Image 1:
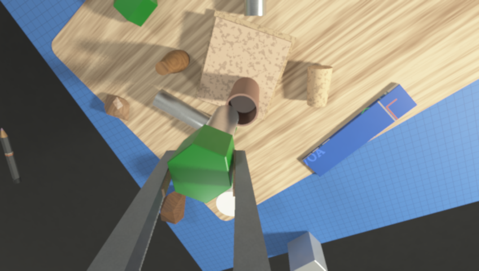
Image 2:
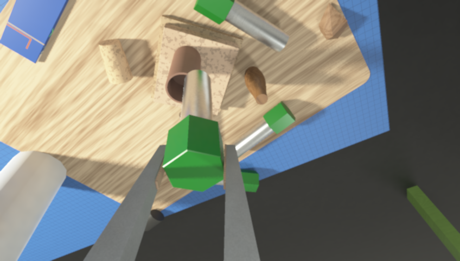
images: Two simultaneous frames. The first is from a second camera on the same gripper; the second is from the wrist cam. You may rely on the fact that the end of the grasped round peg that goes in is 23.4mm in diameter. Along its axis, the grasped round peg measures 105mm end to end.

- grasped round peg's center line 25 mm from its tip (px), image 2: [197, 97]
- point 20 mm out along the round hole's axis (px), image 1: [239, 118]
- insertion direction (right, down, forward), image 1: [0.08, -0.41, 0.91]
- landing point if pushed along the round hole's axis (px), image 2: [197, 81]
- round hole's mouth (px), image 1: [241, 110]
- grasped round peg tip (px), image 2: [197, 81]

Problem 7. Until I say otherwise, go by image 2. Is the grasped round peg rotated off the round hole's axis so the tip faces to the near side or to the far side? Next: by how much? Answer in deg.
2.9° to the near side

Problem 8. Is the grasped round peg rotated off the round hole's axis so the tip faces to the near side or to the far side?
near side

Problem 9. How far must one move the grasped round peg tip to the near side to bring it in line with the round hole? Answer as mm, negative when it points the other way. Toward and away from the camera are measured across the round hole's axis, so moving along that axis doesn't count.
-9.1

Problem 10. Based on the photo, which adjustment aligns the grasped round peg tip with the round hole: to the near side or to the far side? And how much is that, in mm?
9.1 mm to the far side
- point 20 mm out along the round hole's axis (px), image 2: [181, 99]
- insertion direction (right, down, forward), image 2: [-0.08, -0.60, 0.79]
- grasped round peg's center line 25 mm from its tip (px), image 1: [221, 126]
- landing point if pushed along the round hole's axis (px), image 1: [226, 116]
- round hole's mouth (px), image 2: [182, 88]
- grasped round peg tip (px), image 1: [226, 117]

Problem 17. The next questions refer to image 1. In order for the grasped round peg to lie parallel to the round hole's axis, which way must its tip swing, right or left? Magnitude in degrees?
1.2° left

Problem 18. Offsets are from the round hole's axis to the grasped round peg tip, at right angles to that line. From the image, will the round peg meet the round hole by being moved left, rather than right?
No

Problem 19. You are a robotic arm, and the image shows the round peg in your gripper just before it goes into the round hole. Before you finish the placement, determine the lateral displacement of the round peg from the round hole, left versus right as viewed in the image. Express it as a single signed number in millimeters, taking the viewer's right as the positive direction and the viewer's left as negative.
-11.6 mm
